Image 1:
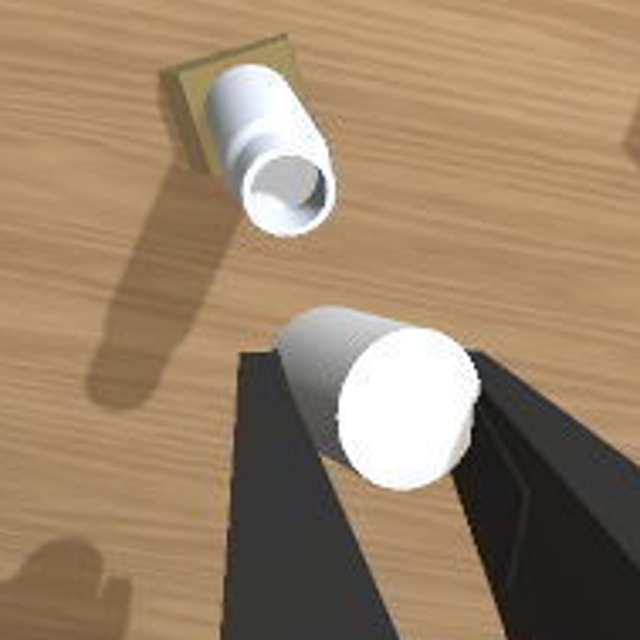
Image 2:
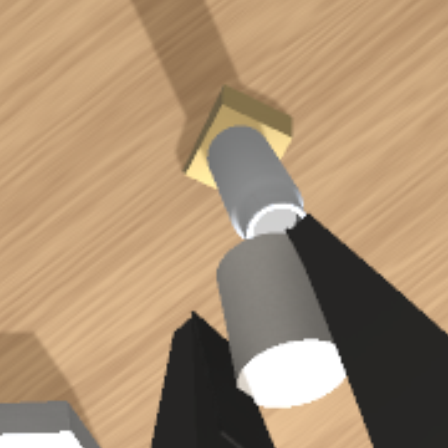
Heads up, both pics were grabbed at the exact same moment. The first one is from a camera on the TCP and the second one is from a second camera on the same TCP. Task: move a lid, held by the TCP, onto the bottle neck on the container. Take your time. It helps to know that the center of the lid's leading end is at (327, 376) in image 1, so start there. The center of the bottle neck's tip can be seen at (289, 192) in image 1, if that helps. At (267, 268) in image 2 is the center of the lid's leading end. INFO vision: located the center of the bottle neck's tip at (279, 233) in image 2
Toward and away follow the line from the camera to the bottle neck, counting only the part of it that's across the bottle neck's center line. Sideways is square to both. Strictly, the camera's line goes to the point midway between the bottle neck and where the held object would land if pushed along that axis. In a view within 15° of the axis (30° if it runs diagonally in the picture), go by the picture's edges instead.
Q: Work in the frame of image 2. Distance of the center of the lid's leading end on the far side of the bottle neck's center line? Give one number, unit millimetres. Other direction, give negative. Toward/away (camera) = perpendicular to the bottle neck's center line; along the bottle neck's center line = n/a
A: -13.2

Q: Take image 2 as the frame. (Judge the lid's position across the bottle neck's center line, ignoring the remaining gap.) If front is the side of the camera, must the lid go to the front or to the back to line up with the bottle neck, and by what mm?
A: To the back, 13.2 mm.

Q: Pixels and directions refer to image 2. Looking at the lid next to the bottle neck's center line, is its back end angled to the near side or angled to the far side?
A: Far side
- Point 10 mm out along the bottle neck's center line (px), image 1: (298, 213)
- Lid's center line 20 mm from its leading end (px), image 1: (394, 403)
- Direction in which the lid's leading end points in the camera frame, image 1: [-0.24, -0.09, 0.97]
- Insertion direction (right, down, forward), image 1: [0.00, -0.39, 0.92]
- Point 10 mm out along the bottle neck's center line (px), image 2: (288, 252)
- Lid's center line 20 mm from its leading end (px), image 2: (289, 354)
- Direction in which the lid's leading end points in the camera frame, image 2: [-0.04, -0.70, 0.71]
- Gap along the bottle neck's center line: 36.3 mm
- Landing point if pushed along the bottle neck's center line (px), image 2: (235, 195)
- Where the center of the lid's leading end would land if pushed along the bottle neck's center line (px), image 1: (289, 275)
